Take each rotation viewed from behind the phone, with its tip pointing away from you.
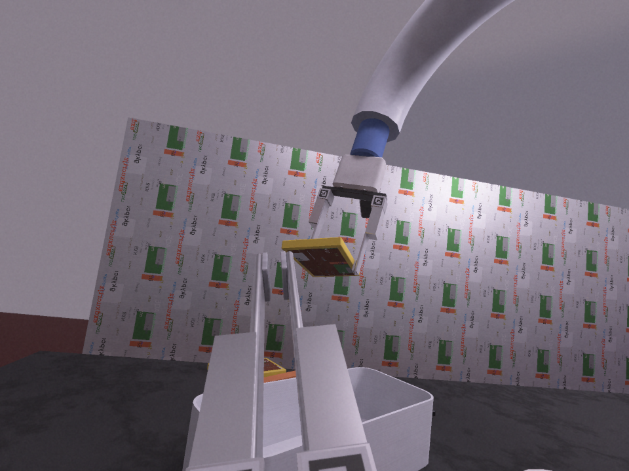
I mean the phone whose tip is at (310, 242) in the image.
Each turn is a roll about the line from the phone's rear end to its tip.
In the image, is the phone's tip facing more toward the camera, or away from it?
Toward

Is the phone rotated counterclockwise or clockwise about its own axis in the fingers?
Clockwise
